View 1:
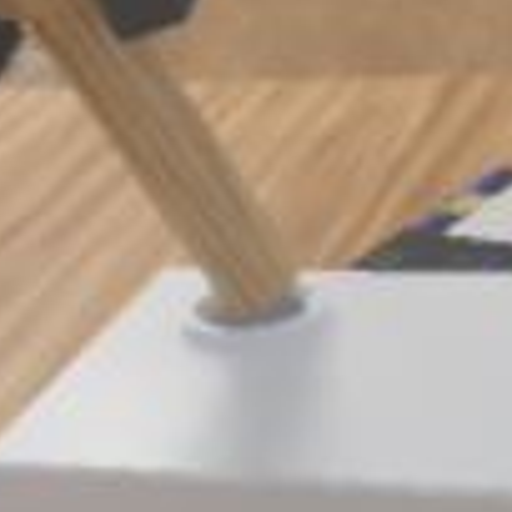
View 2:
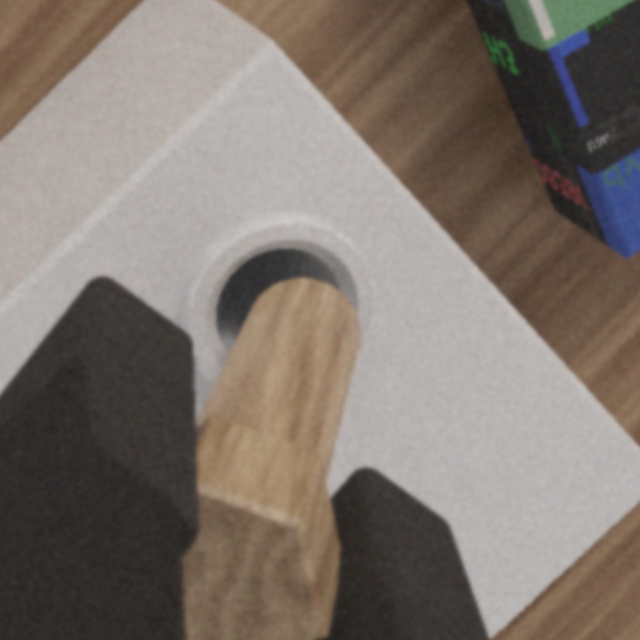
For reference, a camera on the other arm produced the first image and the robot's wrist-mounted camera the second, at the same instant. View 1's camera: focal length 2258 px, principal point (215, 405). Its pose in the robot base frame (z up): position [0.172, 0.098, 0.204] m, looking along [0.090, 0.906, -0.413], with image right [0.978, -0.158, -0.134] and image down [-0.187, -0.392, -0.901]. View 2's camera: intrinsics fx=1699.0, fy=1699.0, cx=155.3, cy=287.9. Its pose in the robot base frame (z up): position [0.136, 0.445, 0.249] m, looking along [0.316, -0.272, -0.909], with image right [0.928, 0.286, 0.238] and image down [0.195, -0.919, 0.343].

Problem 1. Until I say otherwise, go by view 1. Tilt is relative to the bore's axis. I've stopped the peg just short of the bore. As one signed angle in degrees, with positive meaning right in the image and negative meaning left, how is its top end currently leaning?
-25°

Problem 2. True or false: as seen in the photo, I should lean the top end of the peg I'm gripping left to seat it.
False

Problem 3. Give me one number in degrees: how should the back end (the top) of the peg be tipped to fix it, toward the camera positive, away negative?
-5°

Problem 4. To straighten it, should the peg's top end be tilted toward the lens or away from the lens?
Away from the lens, 5 degrees.

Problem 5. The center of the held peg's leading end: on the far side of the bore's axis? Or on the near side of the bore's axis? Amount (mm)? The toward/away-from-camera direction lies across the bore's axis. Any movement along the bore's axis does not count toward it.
Near side, 0.5 mm
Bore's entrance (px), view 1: (253, 303)
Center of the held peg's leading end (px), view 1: (264, 285)
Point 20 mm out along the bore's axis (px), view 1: (235, 171)
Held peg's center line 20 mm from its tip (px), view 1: (188, 176)
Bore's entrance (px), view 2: (283, 315)
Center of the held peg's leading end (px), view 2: (303, 333)
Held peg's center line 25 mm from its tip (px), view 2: (276, 407)
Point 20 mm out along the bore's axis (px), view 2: (344, 387)
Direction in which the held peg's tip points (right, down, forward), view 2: [0.18, -0.25, 0.95]
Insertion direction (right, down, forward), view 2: [-0.24, -0.34, 0.91]
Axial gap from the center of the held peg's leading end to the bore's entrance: 2.8 mm
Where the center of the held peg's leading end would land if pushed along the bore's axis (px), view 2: (295, 324)
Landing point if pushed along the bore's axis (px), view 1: (266, 303)

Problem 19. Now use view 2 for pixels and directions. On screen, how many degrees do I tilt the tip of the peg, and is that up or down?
6°, up

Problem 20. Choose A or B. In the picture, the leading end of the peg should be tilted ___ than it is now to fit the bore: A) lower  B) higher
B

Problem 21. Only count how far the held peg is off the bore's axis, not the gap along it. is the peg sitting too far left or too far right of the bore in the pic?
too far right

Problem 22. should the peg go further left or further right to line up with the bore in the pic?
further left
